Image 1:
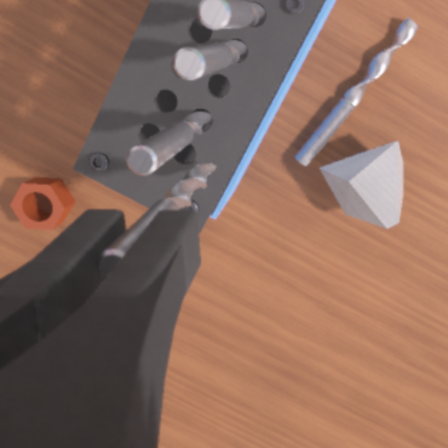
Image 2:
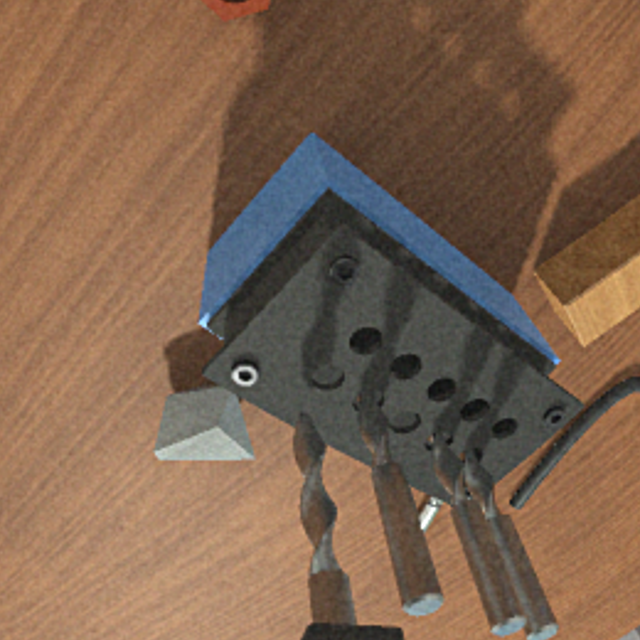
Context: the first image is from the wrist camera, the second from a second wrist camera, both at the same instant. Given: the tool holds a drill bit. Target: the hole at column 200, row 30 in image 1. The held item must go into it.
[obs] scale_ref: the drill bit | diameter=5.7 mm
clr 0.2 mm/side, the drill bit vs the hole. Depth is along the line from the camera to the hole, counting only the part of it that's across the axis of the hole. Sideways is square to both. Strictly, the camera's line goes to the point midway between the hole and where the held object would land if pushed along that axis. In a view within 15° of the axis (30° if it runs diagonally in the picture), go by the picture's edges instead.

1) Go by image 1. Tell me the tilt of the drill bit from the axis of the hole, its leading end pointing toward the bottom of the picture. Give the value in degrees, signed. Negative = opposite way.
0
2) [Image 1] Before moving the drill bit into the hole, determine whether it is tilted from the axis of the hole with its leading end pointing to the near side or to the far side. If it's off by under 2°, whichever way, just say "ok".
ok
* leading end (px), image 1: (206, 170)
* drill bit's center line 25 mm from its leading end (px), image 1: (177, 199)
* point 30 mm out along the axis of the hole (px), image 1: (162, 33)
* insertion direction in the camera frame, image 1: [0.01, -0.23, 0.97]
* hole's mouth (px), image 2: (475, 410)
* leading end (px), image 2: (306, 423)
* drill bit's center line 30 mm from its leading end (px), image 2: (325, 561)
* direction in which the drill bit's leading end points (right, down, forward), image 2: [-0.10, -0.33, 0.94]
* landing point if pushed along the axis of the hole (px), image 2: (304, 404)
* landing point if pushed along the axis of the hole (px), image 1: (210, 165)
